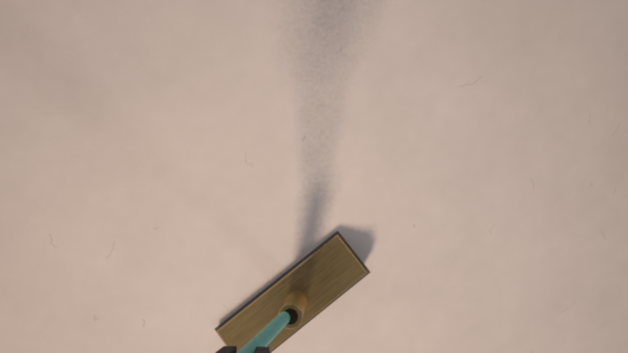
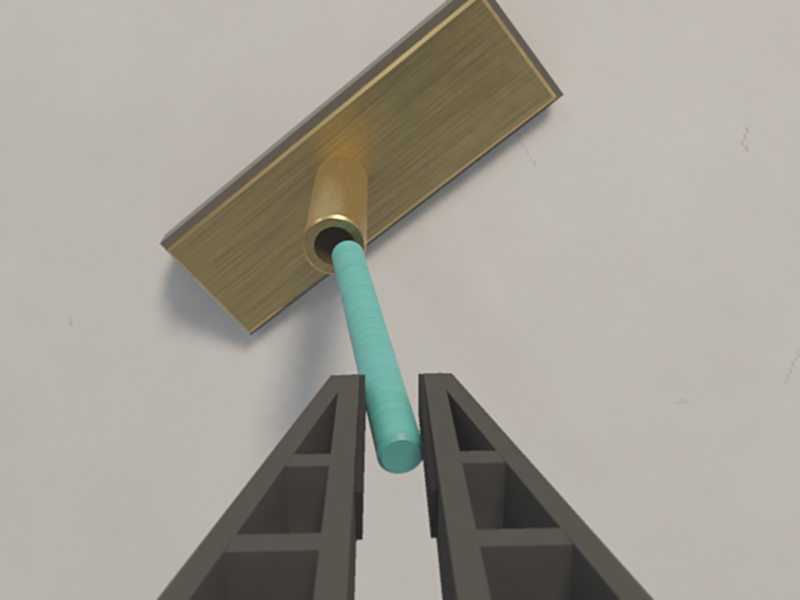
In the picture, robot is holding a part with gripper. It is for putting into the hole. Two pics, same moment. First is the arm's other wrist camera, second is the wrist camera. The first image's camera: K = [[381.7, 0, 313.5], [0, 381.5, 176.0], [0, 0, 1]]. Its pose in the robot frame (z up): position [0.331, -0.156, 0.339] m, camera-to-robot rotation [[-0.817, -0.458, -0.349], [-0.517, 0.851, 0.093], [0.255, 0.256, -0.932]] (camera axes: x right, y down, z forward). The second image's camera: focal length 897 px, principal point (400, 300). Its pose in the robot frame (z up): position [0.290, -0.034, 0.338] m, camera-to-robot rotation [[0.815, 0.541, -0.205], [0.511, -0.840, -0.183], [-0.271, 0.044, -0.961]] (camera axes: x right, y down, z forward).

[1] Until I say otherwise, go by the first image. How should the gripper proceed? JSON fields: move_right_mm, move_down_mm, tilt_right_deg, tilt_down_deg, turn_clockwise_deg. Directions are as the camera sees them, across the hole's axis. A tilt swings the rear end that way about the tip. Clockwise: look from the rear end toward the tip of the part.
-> {"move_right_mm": 2.8, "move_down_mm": 0.4, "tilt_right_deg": 7, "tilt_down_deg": 0, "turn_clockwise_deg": 0}
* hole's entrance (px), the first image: (290, 316)
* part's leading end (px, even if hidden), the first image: (284, 317)
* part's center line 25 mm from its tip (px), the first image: (271, 330)
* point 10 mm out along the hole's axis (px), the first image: (288, 321)
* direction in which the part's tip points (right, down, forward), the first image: [0.17, 0.12, 0.98]
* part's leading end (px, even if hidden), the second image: (347, 254)
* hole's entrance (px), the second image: (334, 245)
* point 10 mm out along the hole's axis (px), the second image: (332, 264)
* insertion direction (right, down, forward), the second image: [-0.03, -0.42, 0.91]
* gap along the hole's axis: 4.0 mm
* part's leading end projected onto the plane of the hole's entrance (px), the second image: (348, 247)
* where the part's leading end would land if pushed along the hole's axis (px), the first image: (285, 315)
